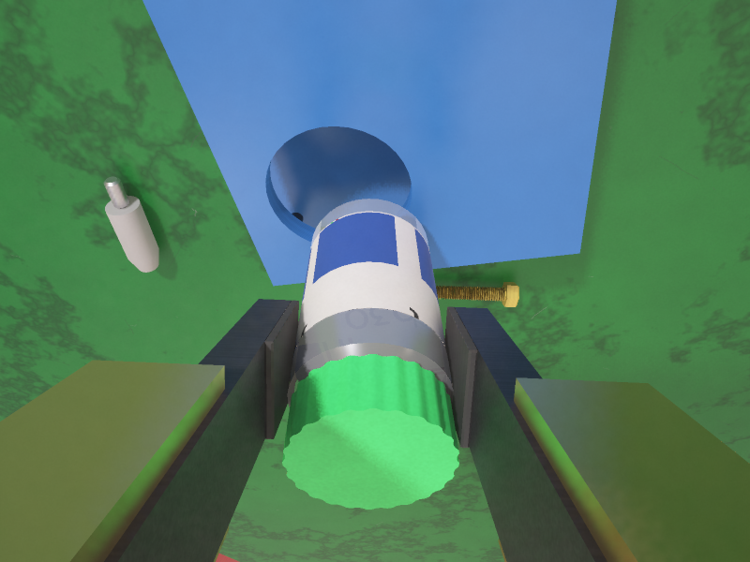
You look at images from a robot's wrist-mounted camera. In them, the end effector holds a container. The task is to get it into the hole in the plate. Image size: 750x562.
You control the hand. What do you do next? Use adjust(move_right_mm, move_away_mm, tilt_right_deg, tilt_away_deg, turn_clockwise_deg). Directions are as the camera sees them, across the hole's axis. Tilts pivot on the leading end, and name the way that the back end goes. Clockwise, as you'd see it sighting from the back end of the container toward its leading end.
adjust(-10.1, -13.2, -2, 8, 0)
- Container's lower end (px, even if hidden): (369, 246)
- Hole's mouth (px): (339, 193)
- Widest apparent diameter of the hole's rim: 147 px
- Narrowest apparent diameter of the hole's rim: 120 px
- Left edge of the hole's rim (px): (265, 186)
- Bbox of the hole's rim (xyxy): [265, 126, 412, 248]
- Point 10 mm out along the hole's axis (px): (335, 215)
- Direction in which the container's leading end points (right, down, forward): [-0.01, -0.61, 0.79]
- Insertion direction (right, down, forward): [0.03, -0.71, 0.70]
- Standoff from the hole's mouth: 0.006 m
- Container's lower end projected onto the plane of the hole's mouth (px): (370, 233)
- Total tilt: 7.7°
